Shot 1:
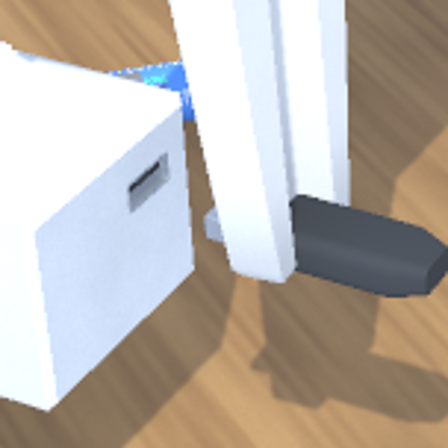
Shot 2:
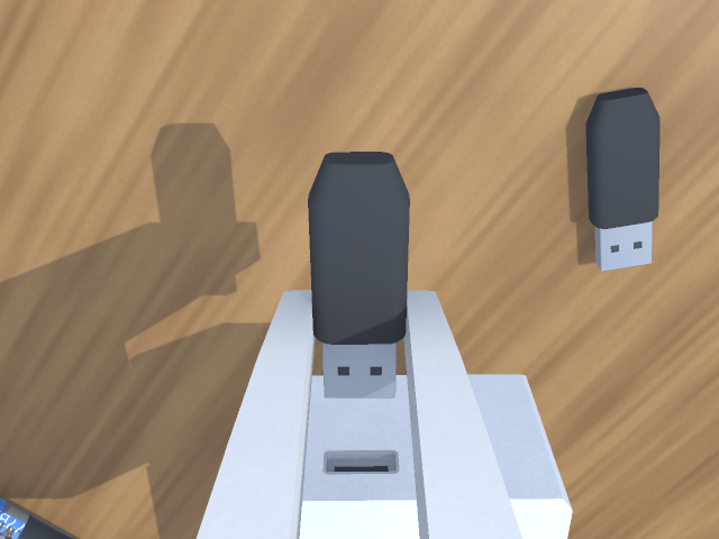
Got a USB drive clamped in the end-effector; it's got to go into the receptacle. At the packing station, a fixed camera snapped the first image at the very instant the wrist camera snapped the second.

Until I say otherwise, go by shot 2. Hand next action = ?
Shift the USB drive 1.7 mm toward the viewer. Then push it straight in.
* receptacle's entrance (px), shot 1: (148, 182)
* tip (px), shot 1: (221, 210)
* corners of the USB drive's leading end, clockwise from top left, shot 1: (203, 215), (238, 183), (239, 205), (205, 238)
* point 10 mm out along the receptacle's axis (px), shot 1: (197, 196)
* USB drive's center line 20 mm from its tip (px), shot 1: (323, 239)
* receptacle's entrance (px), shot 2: (361, 462)
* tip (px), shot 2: (359, 390)
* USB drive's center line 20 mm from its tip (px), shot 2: (359, 288)
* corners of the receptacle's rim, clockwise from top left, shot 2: (327, 453), (394, 452), (396, 471), (326, 472)
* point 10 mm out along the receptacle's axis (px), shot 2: (361, 418)
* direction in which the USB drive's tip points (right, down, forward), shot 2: [0.00, 0.88, 0.48]
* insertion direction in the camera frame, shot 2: [0.00, 0.88, 0.48]
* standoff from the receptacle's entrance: 14.6 mm
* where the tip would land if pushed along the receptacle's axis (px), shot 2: (359, 455)
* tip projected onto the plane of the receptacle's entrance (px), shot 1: (149, 190)
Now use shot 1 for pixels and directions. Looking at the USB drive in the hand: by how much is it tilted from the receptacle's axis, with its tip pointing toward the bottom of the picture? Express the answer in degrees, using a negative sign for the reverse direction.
0
